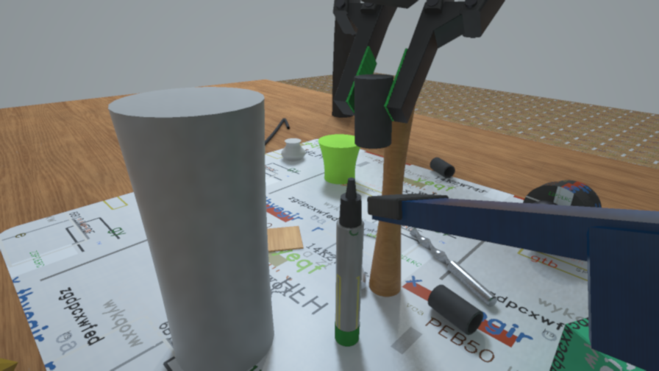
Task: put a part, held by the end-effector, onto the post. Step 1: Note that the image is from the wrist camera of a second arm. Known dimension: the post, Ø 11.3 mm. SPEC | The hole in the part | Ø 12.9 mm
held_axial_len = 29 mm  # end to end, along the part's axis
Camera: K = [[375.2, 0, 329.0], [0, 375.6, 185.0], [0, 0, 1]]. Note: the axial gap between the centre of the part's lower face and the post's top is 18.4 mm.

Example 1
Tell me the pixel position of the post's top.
(351, 178)
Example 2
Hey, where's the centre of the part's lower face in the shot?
(372, 143)
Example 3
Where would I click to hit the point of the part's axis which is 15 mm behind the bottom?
(373, 109)
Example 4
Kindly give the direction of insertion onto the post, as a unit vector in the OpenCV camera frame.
[0.00, 0.91, 0.41]
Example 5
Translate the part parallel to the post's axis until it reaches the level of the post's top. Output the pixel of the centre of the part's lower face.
(370, 181)
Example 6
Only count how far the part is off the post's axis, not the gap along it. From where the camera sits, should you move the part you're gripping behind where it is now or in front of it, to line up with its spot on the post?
Behind
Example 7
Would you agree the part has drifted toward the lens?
Yes
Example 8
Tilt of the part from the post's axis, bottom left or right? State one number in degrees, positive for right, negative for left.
+2
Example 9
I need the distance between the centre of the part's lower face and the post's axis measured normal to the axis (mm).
9.4
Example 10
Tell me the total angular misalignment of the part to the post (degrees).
2
